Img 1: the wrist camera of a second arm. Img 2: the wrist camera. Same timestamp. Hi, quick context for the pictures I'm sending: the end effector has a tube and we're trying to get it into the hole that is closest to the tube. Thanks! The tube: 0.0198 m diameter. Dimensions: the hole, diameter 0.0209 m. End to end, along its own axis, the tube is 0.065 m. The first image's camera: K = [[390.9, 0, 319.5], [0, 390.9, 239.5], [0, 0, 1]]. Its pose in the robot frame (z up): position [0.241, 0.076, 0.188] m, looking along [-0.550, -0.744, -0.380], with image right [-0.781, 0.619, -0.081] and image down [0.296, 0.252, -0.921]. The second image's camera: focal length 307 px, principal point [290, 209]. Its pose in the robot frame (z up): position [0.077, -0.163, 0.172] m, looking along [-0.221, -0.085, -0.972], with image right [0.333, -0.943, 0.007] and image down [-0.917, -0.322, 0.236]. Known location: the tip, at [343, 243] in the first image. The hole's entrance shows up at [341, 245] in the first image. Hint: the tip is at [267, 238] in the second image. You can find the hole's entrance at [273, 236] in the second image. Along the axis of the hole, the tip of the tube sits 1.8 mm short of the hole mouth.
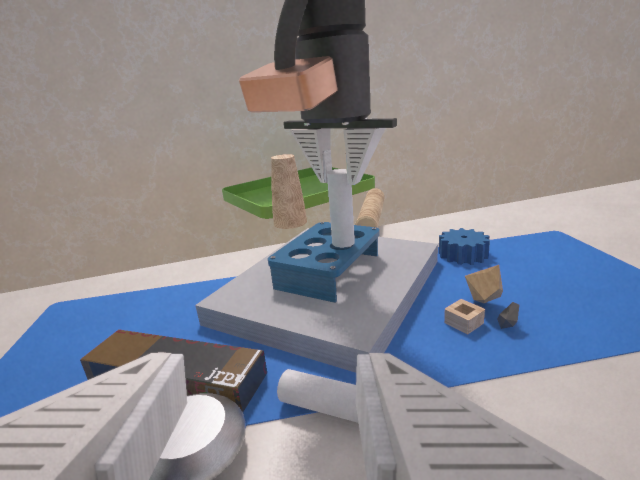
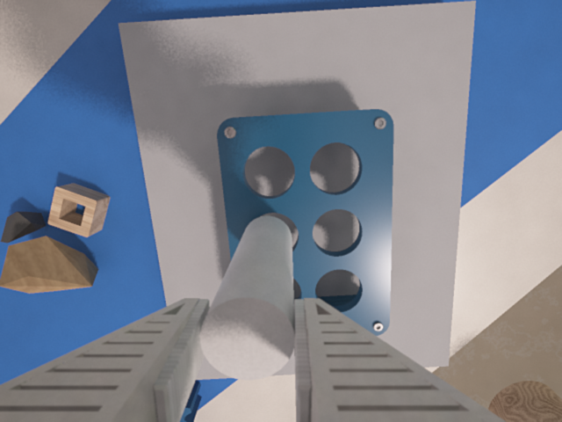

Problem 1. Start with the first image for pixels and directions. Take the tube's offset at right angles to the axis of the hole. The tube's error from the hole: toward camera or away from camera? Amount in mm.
Toward camera, 1.2 mm.

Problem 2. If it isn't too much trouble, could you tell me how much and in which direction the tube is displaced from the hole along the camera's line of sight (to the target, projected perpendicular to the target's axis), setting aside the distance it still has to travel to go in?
1.2 mm toward the camera
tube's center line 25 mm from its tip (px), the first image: [341, 217]
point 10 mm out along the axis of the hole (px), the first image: [340, 234]
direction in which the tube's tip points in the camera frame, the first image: [0.08, 0.92, 0.38]
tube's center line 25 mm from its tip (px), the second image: [263, 262]
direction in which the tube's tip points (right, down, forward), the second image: [-0.01, -0.24, 0.97]
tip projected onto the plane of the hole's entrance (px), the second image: [268, 236]
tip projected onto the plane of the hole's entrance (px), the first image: [343, 245]
